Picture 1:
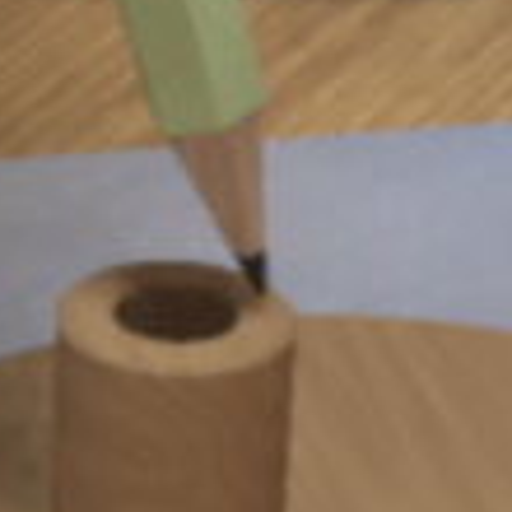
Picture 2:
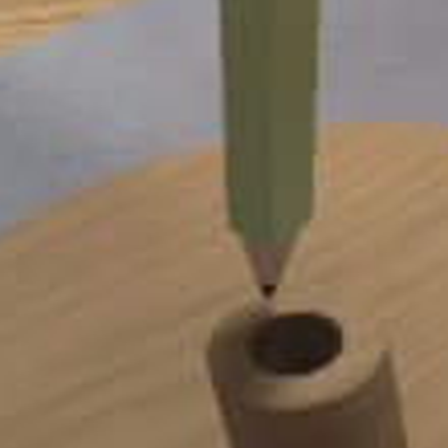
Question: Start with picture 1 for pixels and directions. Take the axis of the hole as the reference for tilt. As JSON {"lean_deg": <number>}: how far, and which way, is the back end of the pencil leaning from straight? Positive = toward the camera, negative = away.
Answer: {"lean_deg": 4.0}
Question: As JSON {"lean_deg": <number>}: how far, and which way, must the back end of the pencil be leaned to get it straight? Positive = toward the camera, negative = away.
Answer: {"lean_deg": -4.0}
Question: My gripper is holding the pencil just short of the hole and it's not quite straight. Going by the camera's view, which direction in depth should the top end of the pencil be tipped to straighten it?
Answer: Away from the camera
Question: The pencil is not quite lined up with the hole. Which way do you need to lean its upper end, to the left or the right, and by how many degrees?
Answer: To the right, 16.5°
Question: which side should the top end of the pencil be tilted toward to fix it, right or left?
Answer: right
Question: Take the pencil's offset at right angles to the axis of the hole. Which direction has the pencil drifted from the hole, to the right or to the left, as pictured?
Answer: It has drifted to the right.
